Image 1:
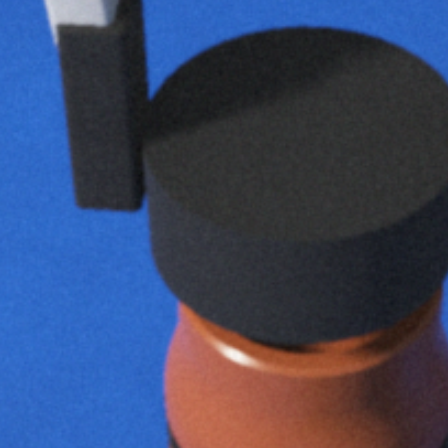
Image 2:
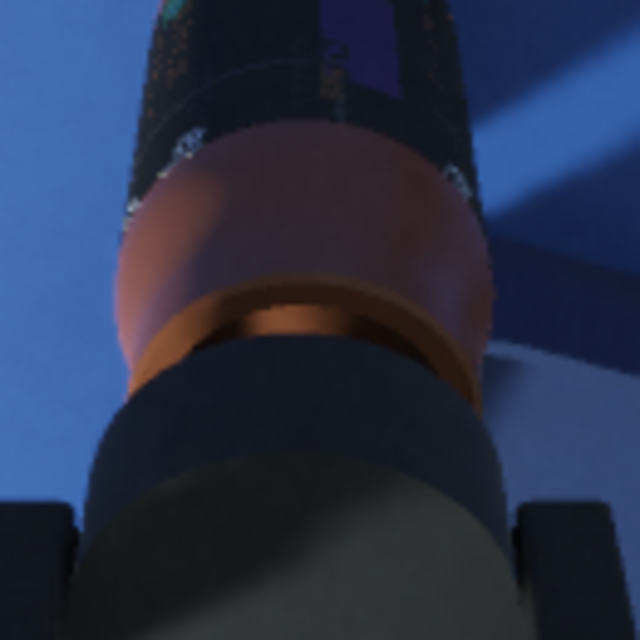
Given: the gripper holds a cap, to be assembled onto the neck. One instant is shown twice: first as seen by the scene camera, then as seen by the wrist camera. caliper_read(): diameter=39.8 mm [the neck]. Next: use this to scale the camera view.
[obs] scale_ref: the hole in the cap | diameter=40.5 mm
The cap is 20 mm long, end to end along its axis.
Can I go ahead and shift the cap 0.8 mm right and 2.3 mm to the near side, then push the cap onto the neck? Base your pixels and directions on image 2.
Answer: Yes. It's already straight, so go ahead.

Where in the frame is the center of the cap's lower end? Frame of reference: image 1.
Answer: (303, 233)

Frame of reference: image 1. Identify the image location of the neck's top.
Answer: (310, 272)

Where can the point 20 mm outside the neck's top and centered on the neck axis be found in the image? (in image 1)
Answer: (311, 173)

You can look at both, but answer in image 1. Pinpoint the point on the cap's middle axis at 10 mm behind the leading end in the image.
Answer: (303, 181)

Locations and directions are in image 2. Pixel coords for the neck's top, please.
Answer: (304, 429)

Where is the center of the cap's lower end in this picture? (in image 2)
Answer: (296, 506)

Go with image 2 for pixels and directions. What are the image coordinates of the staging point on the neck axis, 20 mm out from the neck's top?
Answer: (304, 550)

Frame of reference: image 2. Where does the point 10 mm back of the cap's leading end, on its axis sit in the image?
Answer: (295, 567)

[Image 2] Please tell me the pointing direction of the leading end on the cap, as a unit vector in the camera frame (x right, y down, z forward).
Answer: [0.01, -0.67, 0.74]

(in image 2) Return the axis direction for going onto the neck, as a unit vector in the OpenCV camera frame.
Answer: [0.00, -0.68, 0.73]

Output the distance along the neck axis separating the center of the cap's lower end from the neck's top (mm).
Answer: 10.4

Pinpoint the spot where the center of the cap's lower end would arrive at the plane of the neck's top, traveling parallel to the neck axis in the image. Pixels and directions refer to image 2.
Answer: (296, 446)

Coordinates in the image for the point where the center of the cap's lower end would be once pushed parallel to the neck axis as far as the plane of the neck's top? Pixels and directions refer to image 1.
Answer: (303, 283)
